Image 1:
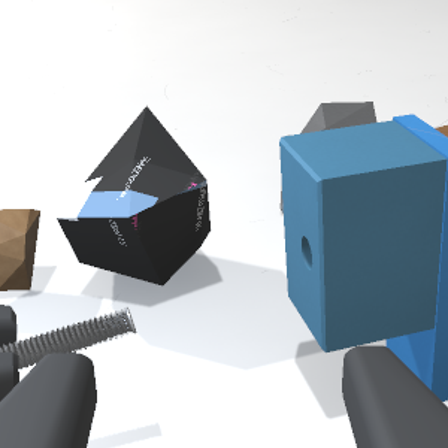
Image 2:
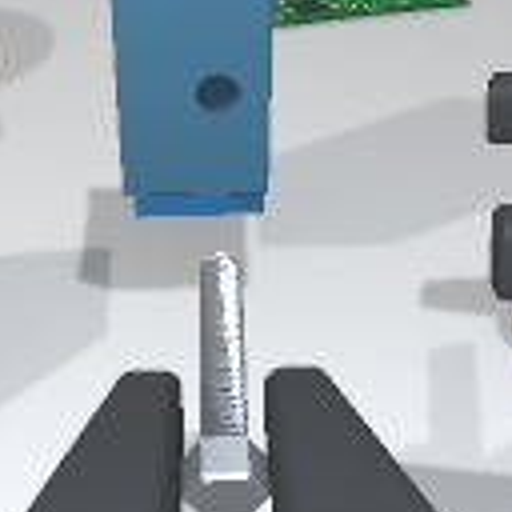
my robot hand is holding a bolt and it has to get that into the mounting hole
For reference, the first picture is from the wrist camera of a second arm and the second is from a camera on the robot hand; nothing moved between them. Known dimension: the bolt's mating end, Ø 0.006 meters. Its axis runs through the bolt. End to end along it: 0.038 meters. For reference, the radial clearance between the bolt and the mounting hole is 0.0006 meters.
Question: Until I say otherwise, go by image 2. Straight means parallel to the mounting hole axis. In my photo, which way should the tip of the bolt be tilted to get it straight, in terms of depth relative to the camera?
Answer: Away from the camera
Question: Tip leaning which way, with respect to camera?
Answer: Toward the camera.
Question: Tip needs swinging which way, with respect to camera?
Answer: Away from the camera.
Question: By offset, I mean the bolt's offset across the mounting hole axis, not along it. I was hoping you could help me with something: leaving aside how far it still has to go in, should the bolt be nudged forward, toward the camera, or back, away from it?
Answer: forward
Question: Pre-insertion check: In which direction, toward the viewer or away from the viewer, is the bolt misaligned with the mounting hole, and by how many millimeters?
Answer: Away from the viewer, 7.7 mm
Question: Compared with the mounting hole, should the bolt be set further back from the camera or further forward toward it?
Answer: Further forward
